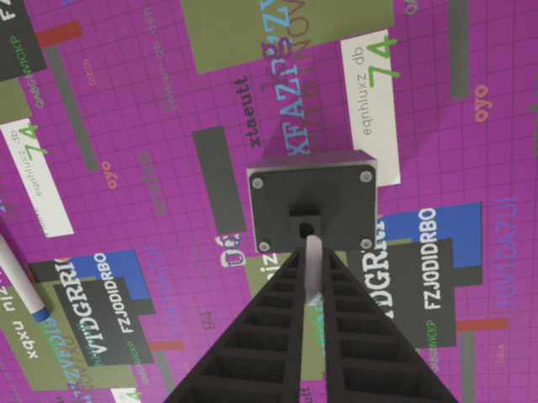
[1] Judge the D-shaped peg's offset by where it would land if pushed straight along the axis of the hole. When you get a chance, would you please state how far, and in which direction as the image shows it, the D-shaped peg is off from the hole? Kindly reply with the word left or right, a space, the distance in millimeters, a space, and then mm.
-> right 4 mm

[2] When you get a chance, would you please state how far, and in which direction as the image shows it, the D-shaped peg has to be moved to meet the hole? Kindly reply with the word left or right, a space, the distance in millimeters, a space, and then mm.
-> left 4 mm

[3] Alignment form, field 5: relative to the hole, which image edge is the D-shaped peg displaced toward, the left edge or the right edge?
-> Right edge

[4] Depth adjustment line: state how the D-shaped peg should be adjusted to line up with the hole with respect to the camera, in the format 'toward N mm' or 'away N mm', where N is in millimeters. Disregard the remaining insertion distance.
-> away 4 mm

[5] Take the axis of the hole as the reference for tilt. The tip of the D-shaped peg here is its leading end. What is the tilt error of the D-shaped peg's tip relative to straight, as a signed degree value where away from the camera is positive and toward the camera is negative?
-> -7°

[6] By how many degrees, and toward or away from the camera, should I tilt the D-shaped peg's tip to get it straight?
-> 7 degrees, away from the camera.
